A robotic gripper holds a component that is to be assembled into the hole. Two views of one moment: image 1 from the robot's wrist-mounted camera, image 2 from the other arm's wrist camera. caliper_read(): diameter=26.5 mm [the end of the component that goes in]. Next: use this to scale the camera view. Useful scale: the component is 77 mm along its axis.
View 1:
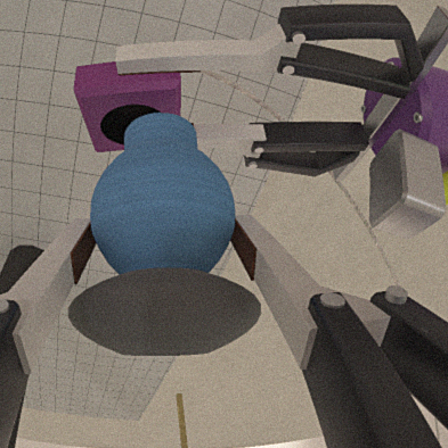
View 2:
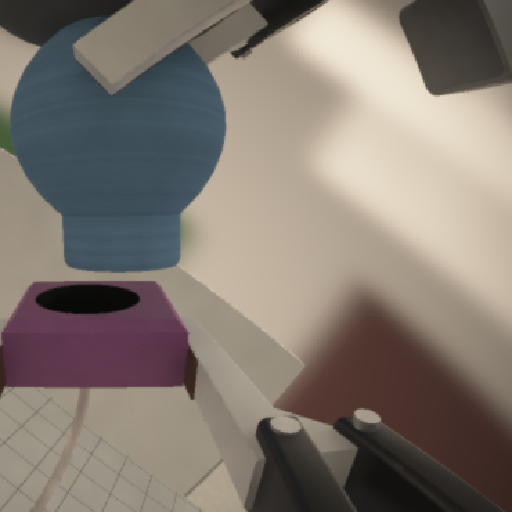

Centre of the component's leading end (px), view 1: (160, 134)
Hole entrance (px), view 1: (133, 126)
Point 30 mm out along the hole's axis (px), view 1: (136, 190)
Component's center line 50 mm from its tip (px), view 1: (163, 267)
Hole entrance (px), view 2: (87, 297)
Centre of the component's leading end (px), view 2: (122, 262)
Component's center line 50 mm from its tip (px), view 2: (114, 50)
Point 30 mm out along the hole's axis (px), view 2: (86, 181)
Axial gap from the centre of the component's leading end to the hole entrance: 11.4 mm
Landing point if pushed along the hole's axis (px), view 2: (121, 309)
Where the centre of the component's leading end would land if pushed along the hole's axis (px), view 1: (158, 111)
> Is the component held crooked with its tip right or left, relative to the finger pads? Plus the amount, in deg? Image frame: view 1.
0.0°
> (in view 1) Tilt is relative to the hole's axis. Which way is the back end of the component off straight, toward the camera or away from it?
Away from the camera, by 1.6°.
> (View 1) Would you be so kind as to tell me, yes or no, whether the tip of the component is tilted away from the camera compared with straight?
No
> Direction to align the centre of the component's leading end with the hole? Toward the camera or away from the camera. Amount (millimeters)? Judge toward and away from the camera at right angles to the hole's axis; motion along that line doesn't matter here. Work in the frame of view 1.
Away, 8.6 mm
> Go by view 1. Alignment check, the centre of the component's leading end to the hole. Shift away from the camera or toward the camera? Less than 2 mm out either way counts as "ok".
Away
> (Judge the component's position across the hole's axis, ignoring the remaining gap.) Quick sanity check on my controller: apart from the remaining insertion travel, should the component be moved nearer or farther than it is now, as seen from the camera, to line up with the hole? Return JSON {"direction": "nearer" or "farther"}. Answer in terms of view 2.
{"direction": "farther"}
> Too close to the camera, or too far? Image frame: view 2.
Too close.
